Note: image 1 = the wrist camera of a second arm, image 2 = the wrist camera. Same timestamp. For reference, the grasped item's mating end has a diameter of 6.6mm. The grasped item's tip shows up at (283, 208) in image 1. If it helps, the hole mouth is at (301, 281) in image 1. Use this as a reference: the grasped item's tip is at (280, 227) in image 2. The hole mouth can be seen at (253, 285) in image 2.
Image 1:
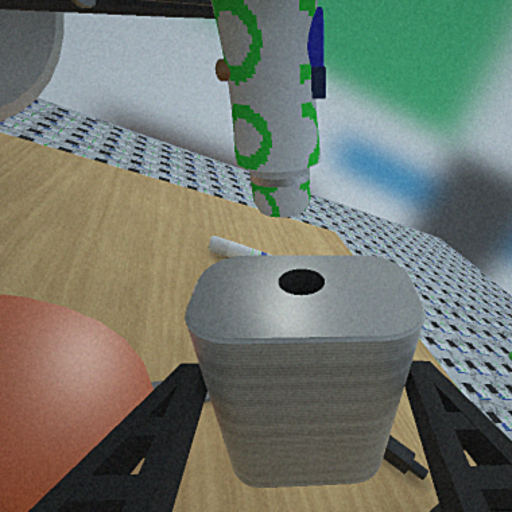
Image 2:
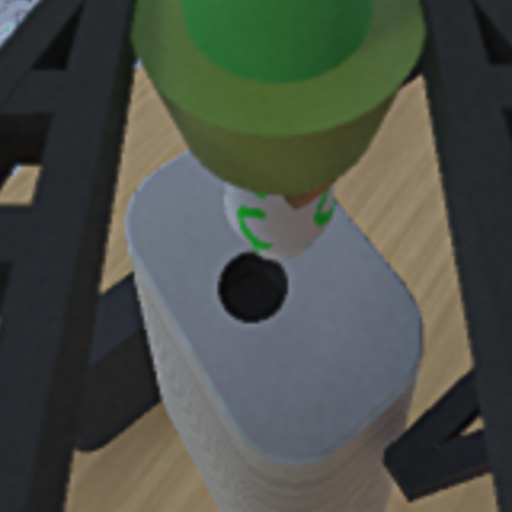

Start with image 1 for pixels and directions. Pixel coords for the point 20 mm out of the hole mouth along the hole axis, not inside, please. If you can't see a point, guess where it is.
(298, 123)
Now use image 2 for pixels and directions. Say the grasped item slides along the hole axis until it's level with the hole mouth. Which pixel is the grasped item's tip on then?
(280, 291)
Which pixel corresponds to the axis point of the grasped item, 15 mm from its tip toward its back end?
(279, 130)
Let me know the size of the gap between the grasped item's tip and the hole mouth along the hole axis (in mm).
11.6
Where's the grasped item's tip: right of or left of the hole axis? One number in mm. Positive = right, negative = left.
+2.6
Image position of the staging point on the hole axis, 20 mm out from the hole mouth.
(247, 166)
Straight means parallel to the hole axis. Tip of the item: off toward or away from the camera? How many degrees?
Away, 3°
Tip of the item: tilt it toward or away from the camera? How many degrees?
Toward, 3°
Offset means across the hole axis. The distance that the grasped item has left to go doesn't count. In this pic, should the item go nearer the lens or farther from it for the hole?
Farther
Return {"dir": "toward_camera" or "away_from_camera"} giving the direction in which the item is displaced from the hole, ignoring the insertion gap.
{"dir": "toward_camera"}
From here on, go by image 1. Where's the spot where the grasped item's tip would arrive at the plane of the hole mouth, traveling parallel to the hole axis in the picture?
(287, 288)
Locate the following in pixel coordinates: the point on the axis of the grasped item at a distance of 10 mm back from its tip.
(274, 107)
